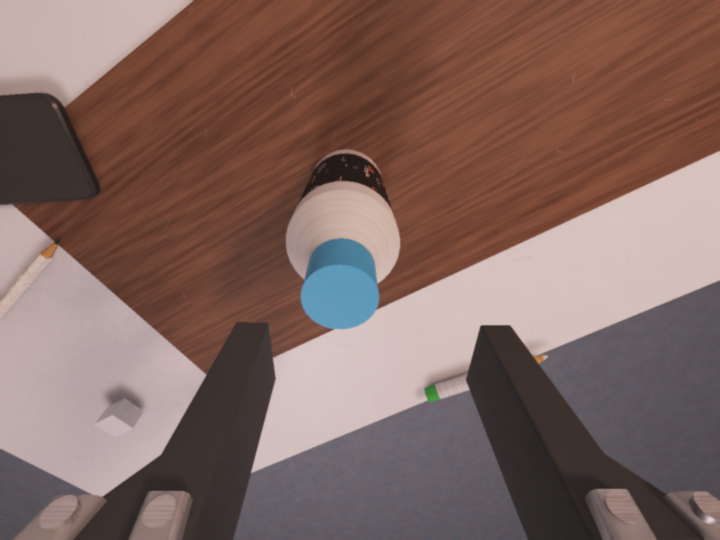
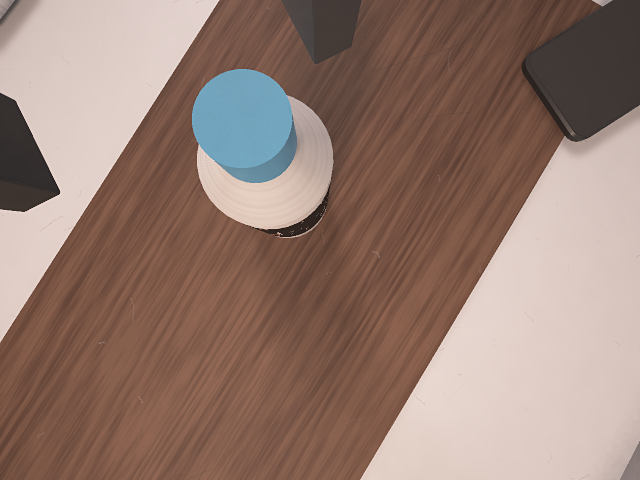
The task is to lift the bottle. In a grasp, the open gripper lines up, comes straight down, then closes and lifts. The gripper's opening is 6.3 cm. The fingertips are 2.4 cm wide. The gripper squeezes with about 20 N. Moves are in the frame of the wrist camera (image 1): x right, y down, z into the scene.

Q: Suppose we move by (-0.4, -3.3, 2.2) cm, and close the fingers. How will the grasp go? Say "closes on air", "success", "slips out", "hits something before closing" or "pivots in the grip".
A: success

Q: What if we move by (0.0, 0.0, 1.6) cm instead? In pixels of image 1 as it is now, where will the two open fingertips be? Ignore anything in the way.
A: (284, 341) and (457, 343)

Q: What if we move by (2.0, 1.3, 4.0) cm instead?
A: (343, 358) and (486, 359)

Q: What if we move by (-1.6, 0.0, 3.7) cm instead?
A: (257, 330) and (404, 332)

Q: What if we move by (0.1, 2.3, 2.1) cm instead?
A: (289, 398) and (455, 399)
